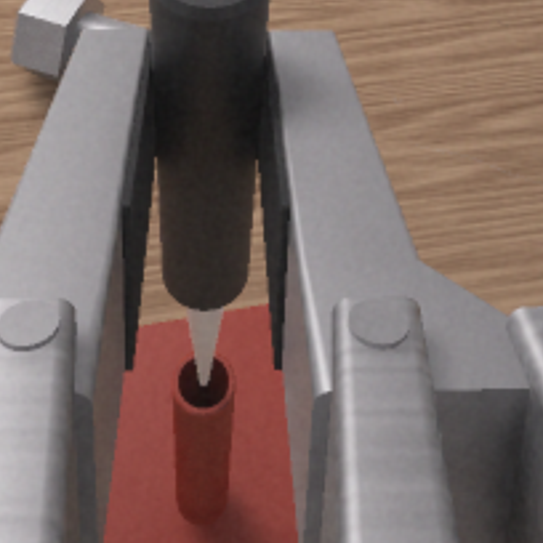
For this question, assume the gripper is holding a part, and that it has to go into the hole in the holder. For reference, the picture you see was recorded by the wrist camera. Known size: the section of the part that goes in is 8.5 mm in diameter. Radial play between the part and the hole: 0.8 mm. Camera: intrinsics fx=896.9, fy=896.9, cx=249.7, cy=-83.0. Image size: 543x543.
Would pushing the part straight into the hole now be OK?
Yes. It's lined up and straight, so guide it straight in.

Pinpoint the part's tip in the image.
[203, 381]

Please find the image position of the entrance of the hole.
[203, 381]

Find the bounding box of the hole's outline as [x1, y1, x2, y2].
[178, 355, 229, 408]

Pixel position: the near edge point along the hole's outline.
[203, 408]

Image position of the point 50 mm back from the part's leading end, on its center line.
[205, 246]

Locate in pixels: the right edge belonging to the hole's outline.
[229, 381]

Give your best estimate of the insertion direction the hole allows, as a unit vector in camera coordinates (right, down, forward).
[-0.04, 0.76, 0.64]

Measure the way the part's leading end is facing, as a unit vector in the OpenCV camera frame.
[-0.04, 0.76, 0.64]

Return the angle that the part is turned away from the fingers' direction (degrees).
68.8°

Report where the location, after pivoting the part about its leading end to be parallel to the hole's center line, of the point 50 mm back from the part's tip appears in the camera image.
[205, 246]

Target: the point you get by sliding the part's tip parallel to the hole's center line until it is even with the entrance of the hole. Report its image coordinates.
[203, 381]
